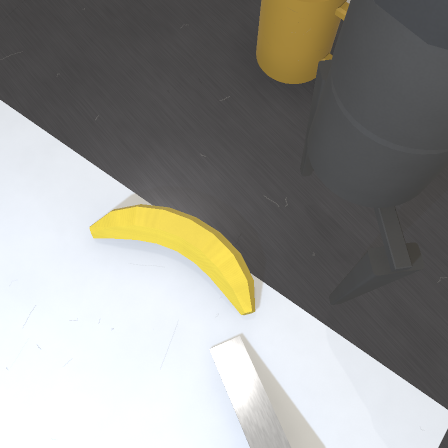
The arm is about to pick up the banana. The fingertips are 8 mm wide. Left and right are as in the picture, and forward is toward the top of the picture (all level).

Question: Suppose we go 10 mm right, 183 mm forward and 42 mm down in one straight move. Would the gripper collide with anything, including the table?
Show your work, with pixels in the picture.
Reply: Path of the gripper's tip: (319, 232) to (307, 70)
Height above the table: 42 mm to 0 mm
After 112 mm, a finger hits the mug at (318, 1).
Answer: Yes
